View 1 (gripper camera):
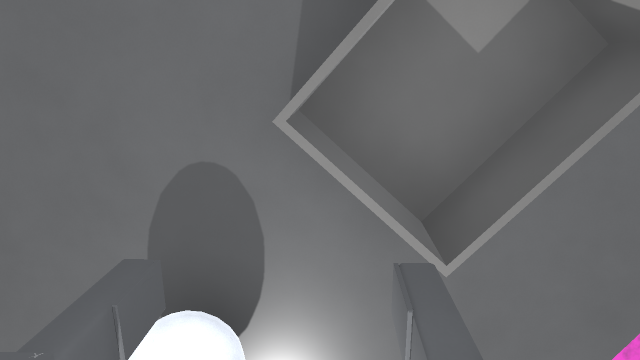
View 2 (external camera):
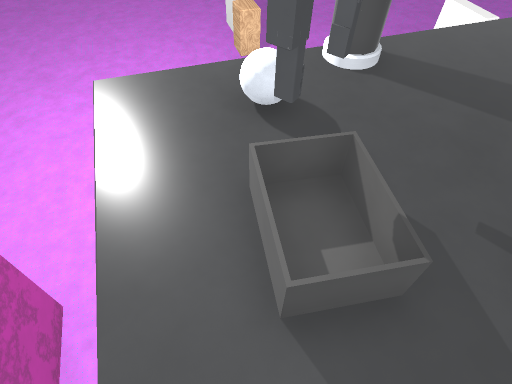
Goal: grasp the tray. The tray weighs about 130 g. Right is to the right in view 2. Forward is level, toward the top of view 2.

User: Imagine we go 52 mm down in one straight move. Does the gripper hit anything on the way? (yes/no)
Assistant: yes
